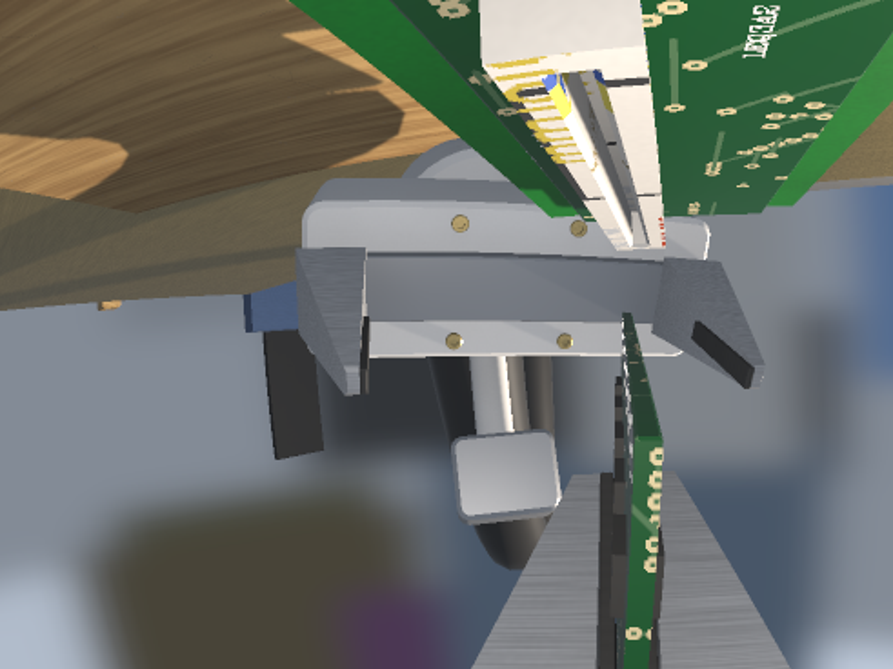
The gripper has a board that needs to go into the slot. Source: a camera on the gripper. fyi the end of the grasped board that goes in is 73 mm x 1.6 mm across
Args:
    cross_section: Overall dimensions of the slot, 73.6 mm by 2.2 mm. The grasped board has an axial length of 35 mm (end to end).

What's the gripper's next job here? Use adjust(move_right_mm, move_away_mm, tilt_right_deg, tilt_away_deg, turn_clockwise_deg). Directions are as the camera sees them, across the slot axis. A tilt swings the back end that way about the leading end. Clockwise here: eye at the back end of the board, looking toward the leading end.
adjust(0.0, -0.3, 4, -7, -5)
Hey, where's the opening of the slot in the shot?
(623, 203)
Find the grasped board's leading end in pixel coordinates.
(632, 342)
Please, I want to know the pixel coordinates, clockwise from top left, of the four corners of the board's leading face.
(622, 312), (631, 313), (661, 429), (633, 429)
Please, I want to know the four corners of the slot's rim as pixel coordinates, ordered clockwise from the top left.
(554, 84), (593, 79), (646, 245), (633, 246)
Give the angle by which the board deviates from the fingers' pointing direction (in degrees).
63.1
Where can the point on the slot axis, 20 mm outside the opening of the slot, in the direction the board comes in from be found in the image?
(634, 383)
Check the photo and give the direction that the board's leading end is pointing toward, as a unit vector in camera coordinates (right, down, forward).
[-0.01, -0.96, -0.28]
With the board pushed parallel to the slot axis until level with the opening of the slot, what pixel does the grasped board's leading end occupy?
(624, 203)
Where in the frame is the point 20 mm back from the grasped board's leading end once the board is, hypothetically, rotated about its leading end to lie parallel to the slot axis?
(639, 518)
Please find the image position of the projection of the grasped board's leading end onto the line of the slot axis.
(632, 342)
